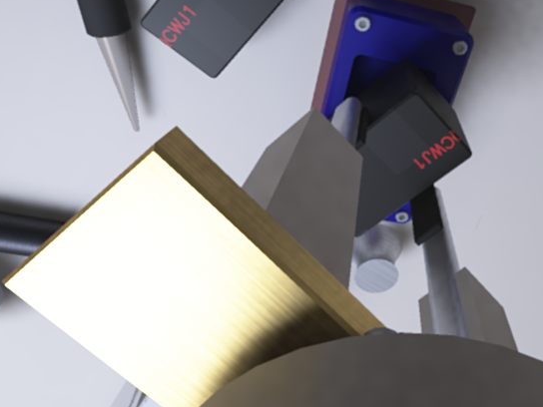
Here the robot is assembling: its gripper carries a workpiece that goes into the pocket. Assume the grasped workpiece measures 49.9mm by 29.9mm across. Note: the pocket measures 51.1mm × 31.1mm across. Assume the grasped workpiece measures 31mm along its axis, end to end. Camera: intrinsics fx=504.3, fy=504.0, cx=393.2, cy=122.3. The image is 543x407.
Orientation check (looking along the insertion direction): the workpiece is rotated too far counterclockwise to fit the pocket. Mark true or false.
False
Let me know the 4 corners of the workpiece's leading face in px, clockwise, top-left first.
(305, 139), (406, 58), (454, 113), (356, 186)
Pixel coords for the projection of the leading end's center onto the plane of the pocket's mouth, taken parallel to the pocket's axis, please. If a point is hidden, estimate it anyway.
(379, 121)
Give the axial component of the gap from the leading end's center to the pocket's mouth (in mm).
4
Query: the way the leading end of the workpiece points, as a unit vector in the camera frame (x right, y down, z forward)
[-0.07, -0.45, 0.89]
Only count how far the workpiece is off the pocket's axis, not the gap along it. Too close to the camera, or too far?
Too close.
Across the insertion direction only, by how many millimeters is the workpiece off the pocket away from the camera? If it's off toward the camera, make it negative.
-1 mm
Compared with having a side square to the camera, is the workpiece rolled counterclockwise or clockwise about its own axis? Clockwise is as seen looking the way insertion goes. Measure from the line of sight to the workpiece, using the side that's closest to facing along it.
Counterclockwise
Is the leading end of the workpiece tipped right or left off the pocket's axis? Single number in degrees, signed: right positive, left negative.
1.4
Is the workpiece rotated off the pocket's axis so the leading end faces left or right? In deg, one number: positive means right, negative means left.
1.4
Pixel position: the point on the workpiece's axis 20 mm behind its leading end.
(382, 153)
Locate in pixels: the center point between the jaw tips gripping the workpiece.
(389, 153)
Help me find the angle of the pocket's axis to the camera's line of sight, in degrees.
26.7
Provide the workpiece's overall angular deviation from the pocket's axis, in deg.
1.5
